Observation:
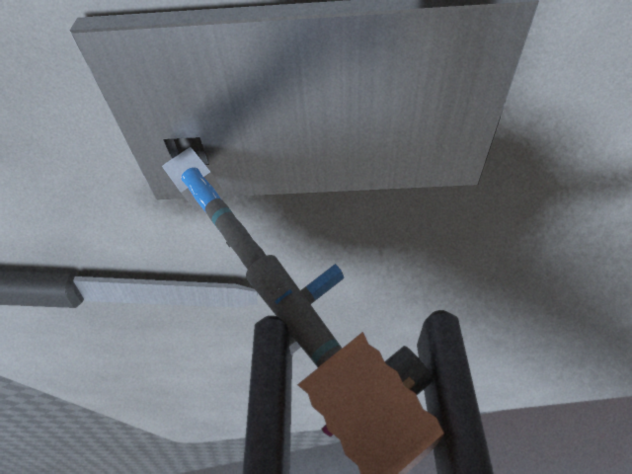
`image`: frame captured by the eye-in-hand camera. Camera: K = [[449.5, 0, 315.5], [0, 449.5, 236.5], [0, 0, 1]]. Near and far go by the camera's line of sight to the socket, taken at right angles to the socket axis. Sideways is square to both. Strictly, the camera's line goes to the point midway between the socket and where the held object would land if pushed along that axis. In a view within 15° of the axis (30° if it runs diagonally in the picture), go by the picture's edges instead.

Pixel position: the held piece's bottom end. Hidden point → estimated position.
(183, 166)

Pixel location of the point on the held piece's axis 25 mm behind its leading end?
(233, 232)

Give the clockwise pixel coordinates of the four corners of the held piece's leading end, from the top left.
(161, 165), (189, 146), (204, 167), (177, 185)

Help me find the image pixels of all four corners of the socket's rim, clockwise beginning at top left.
(163, 139), (199, 137), (208, 164), (174, 166)

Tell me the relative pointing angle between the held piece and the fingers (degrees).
35°

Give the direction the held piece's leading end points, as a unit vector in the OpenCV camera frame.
[-0.58, -0.64, 0.51]

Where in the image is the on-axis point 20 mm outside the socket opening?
(171, 216)

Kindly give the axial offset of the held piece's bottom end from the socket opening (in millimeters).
3.0 mm

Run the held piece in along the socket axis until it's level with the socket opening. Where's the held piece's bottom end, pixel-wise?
(185, 157)

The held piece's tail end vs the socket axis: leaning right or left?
right

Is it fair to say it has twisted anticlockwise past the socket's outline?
Yes

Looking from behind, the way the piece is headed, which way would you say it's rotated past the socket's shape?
Counterclockwise.

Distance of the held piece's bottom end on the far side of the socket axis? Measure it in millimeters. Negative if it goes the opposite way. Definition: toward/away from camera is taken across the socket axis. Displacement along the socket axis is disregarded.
+1.8

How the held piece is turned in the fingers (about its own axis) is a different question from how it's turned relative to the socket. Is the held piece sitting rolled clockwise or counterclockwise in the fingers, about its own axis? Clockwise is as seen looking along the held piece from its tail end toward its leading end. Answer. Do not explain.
counterclockwise

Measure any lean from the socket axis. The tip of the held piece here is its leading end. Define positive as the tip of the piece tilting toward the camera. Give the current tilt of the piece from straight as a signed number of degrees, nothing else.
-16

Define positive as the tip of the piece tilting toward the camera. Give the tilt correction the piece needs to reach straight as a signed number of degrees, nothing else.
16

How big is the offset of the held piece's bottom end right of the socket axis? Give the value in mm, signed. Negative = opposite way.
-0.1

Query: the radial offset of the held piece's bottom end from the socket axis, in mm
1.8 mm
